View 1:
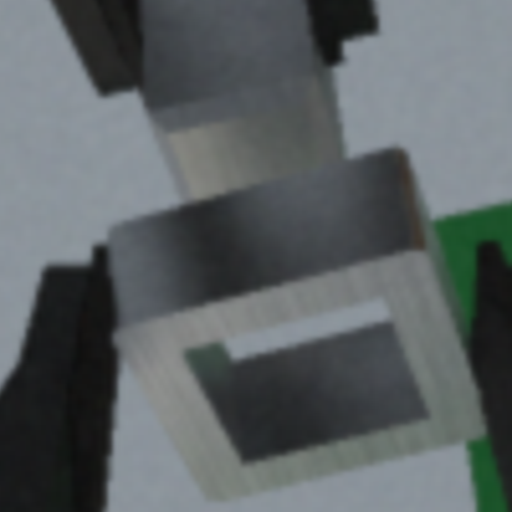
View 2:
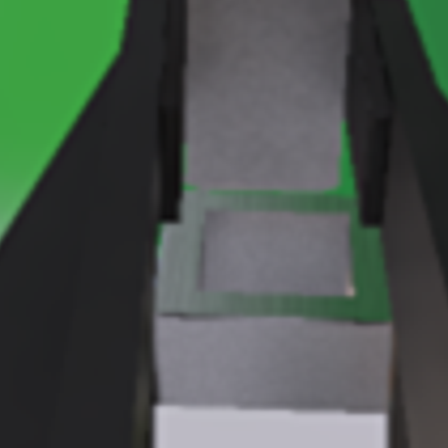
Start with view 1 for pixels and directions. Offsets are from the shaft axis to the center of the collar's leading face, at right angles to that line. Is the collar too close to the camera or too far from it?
Too far
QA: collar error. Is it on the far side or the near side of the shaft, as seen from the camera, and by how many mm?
Far side, 2 mm
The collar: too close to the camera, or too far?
Too far
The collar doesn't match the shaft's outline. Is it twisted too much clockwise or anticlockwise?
anticlockwise
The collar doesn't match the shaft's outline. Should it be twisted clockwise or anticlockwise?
clockwise
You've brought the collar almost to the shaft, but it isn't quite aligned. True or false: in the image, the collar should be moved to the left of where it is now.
True
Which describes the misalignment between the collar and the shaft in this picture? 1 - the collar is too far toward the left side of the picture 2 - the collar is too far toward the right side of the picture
2
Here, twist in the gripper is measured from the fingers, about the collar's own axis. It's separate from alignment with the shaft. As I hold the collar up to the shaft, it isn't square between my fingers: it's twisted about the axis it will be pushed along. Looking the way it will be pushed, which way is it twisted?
Counterclockwise
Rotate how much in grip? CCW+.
-17.7°
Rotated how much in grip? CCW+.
+17.7°
